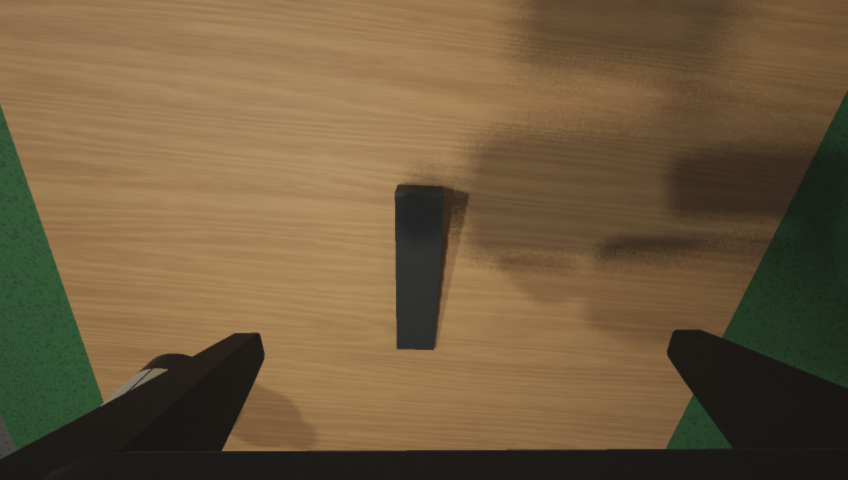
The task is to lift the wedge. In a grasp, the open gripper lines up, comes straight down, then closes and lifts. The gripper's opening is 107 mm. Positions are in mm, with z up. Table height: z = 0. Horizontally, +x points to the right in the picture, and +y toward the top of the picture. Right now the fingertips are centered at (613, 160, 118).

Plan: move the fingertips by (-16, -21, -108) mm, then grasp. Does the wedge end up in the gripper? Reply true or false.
true

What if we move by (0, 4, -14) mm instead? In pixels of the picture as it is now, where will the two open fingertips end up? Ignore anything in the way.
(281, 301) and (640, 298)

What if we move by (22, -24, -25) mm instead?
(368, 353) and (665, 350)

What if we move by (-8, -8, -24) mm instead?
(277, 316) and (591, 313)
